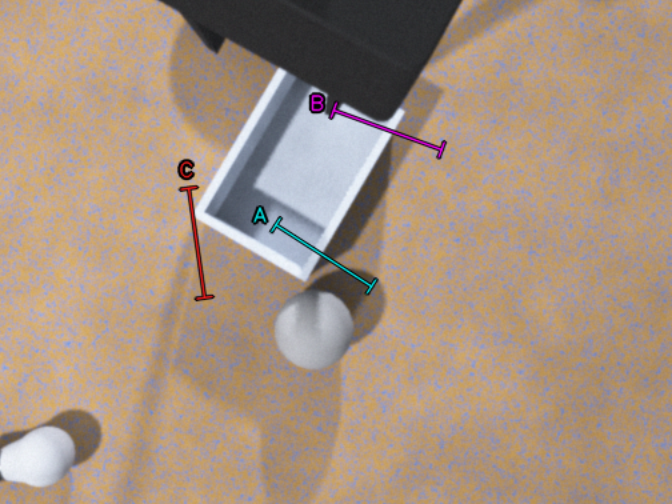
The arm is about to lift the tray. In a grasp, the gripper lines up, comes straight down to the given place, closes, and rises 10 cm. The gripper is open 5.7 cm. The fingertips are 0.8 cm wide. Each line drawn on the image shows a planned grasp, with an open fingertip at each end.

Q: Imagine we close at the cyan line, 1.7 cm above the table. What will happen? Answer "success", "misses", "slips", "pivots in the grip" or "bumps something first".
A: success
